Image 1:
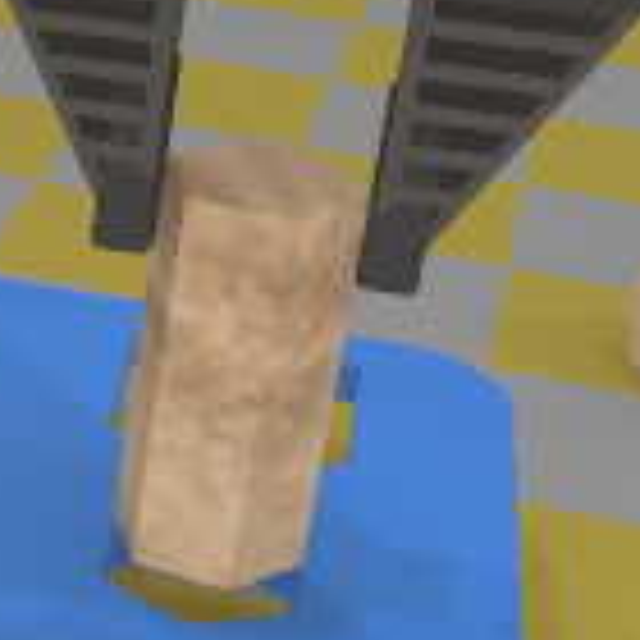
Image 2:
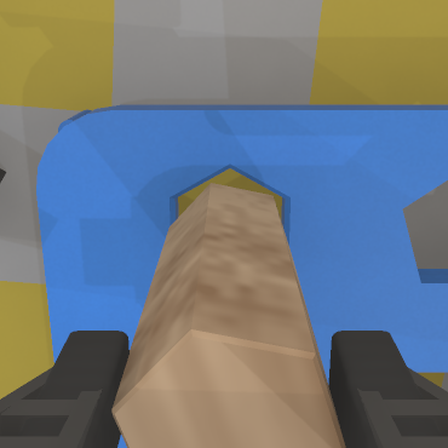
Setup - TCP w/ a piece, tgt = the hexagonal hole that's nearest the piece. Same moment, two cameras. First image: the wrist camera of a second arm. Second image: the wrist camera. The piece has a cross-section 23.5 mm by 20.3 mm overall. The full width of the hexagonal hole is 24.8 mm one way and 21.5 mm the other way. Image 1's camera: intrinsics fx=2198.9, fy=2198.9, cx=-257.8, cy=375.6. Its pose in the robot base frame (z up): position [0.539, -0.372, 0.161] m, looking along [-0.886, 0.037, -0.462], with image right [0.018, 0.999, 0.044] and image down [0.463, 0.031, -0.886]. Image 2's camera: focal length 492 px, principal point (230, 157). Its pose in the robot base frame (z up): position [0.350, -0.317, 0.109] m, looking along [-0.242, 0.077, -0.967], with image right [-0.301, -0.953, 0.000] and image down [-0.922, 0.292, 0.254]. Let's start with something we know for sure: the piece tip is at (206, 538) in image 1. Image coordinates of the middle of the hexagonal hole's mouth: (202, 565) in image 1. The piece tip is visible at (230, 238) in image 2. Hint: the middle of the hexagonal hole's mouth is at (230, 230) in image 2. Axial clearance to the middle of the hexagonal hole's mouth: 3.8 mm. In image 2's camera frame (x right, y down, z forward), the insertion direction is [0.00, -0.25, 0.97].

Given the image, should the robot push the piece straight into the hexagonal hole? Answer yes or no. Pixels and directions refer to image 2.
No. Turn the piece 18° clockwise, as seen from its tail end. Then push it straight in.
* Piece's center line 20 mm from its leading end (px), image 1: (230, 394)
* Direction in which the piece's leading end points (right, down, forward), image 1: [-0.04, 0.88, 0.48]
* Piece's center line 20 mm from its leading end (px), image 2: (230, 291)
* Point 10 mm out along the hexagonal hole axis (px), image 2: (230, 252)
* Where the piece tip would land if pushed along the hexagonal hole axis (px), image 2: (230, 230)
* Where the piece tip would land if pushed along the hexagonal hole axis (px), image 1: (201, 565)

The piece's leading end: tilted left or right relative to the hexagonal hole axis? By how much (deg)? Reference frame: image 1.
0°

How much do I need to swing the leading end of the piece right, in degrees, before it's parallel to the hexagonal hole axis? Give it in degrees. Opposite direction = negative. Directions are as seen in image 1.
0
